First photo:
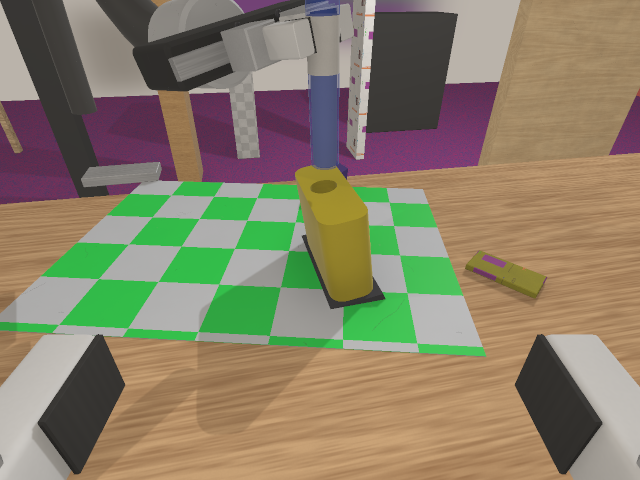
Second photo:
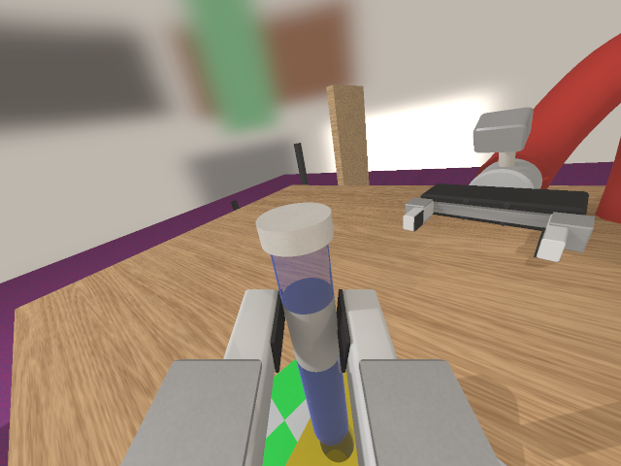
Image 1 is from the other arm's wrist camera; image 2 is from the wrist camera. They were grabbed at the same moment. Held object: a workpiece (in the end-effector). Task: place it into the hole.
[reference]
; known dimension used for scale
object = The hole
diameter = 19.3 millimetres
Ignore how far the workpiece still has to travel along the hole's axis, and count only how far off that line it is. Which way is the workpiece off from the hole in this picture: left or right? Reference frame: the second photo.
left

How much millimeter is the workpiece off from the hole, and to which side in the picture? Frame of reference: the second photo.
3 mm to the left

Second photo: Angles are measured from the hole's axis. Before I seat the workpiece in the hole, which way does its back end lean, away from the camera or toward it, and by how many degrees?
Away from the camera, by 4 degrees.

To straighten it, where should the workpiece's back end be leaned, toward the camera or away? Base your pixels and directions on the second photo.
It should be leaned toward the camera.

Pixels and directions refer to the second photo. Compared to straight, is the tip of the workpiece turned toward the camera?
Yes

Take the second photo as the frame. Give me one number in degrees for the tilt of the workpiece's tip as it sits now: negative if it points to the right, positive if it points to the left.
-5°

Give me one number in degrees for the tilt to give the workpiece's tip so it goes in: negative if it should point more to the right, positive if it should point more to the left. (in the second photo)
+5°

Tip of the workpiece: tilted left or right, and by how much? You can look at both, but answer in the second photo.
Right by 5°

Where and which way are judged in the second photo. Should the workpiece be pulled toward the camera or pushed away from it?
pulled

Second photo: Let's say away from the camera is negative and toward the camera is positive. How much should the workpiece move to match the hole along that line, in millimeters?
+1 mm

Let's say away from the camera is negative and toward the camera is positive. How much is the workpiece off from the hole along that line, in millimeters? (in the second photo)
-1 mm
